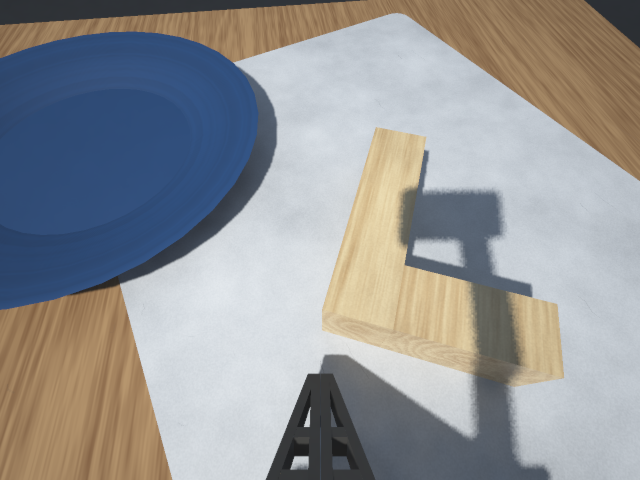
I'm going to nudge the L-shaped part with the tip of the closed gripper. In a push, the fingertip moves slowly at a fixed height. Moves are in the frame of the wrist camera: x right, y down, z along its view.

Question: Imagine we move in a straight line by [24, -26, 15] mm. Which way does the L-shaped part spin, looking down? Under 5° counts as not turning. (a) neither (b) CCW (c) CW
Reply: a

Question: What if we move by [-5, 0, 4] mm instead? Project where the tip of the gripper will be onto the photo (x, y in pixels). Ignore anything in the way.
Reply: [308, 376]

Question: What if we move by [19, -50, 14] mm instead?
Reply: [364, 252]

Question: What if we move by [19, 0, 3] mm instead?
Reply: [368, 376]

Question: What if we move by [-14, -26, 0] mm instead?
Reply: [285, 315]
